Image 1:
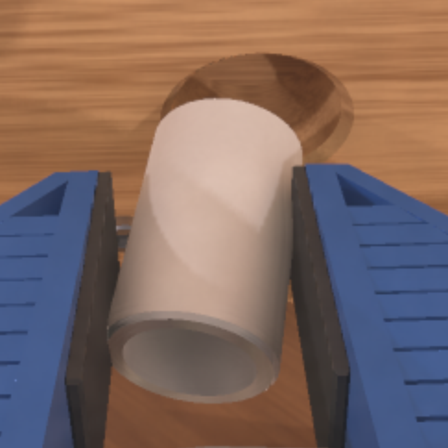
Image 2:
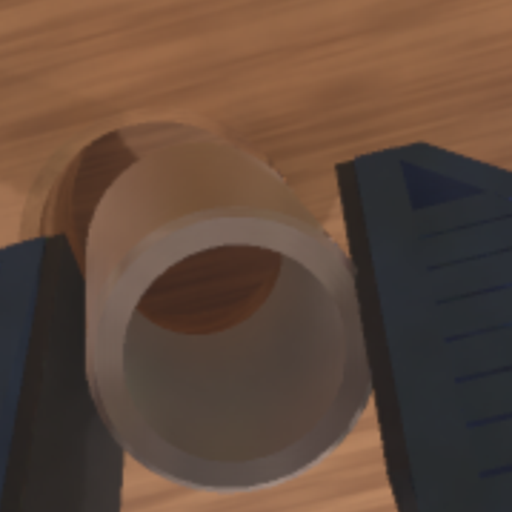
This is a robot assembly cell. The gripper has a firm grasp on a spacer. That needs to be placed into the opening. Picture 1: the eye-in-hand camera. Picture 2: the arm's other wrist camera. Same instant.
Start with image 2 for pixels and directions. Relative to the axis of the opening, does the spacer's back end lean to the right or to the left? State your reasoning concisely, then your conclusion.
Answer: Tip at [199, 253]
20 mm back along its center line: [225, 327]
If it were straight, that would be at [166, 335]
The difference has a component of 59.1 px to the right
At about 17.11 px/mm, that's 59.1 / 17.11 = 3.5 mm
Its back end leans asin(3.5 / 20) = 10° that way, so its tip points to the left
Answer: Right
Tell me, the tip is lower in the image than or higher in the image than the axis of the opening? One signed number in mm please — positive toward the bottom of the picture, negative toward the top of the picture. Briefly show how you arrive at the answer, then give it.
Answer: Tip at [199, 253], opening at [160, 249]
Gap along the axis ≈ 4.1 mm
Pushed straight in, it lands at [204, 240]
Its miss has a component of 9.6 px toward the top of the picture
Scale that way ≈ 12.91 px/mm
Offset = 9.6 / 12.91 = 0.7 mm
Answer: -0.7
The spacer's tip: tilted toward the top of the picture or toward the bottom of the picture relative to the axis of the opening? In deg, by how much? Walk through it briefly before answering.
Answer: Tip at [199, 253]
20 mm back along its center line: [225, 327]
If it were straight, that would be at [166, 335]
The difference has a component of 7.1 px toward the top of the picture
At about 16.55 px/mm, that's 7.1 / 16.55 = 0.4 mm
Its back end leans asin(0.4 / 20) = 1° that way, so its tip points toward the bottom of the picture
Answer: 1° down
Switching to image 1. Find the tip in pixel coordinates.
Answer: [227, 151]
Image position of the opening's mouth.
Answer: [256, 123]
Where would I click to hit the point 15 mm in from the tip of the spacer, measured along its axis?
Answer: [207, 266]
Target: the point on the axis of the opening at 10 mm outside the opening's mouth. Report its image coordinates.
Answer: [262, 195]
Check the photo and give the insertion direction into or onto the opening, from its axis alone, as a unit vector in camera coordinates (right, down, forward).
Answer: [-0.03, -0.77, 0.64]
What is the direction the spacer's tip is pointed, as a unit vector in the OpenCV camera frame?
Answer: [0.14, -0.75, 0.65]
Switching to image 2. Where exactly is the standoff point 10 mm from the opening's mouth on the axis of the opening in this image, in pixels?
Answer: [142, 283]
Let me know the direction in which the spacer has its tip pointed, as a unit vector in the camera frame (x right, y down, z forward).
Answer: [-0.12, -0.15, 0.98]
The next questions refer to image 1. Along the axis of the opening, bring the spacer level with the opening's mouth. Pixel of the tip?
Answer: [226, 123]
